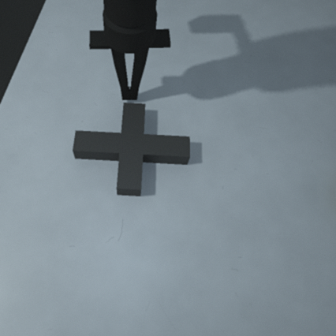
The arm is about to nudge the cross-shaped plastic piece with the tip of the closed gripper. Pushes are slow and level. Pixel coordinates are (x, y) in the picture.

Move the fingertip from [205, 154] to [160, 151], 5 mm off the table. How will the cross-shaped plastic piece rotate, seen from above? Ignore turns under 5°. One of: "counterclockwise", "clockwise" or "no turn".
no turn

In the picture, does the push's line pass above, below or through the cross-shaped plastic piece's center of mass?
Through it

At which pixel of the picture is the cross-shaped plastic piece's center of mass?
[131, 147]

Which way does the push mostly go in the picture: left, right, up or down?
left
